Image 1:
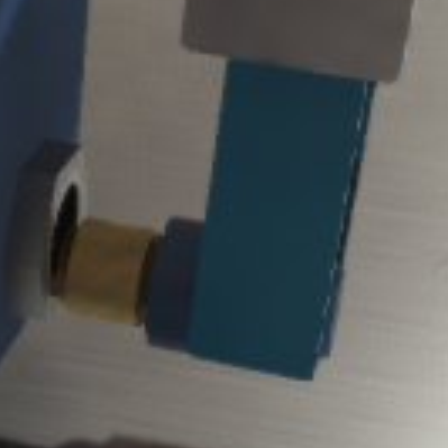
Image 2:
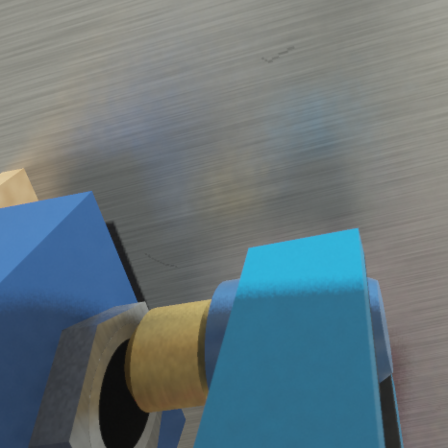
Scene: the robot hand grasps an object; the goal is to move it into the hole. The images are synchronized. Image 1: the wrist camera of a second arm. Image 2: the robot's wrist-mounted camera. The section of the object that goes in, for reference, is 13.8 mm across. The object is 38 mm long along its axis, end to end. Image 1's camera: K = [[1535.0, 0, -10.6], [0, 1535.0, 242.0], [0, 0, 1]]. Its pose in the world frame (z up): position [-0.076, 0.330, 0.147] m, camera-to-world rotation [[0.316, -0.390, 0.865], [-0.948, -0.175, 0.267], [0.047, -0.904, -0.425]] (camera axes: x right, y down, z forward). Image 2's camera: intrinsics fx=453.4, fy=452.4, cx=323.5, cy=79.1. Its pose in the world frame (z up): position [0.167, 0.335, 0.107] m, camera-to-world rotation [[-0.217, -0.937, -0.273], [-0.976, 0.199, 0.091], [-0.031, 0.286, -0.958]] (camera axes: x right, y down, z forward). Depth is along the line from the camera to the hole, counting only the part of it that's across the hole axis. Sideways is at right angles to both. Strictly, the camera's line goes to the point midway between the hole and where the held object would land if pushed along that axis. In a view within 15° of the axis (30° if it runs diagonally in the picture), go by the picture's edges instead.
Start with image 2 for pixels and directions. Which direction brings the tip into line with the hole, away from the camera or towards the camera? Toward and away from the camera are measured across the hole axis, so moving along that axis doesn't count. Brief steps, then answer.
Image 2: tip at (142, 359), hole at (128, 393)
Image 1: tip at (65, 262), hole at (64, 232)
Let g be the gap along the axis, d the offset away from image 2's camera, and s the offset downward in image 2
s ≈ -4.1 mm
In image 2 it looks 1.5 mm out along the axis: 0.86 g + 0.5 d + 0.01 s = 1.5
In image 1 it looks 4.1 mm across the axis (down is positive): 0.93 d - 0.36 s = 4.1
Solving: g = 0.2 mm, d = 2.8 mm
So: towards
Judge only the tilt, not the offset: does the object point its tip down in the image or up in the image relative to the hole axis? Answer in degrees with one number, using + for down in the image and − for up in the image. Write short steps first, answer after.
Tip at (142, 359)
30 mm back along its center line: (332, 332)
If it were straight, that would be at (331, 330)
The difference has a component of 1.6 px down in the image
At about 7.68 px/mm, that's 1.6 / 7.68 = 0.2 mm
Its back end leans asin(0.2 / 30) = 0° that way
So: 0
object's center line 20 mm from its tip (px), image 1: (205, 289)
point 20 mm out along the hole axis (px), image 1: (206, 258)
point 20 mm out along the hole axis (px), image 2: (261, 374)
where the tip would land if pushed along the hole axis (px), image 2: (140, 359)
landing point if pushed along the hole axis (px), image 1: (64, 262)
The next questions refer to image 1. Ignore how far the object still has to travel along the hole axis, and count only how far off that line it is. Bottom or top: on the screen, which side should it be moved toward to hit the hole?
top
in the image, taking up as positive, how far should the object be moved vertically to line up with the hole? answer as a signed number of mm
+4.1 mm
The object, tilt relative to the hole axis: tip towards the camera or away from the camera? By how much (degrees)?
1 degree away
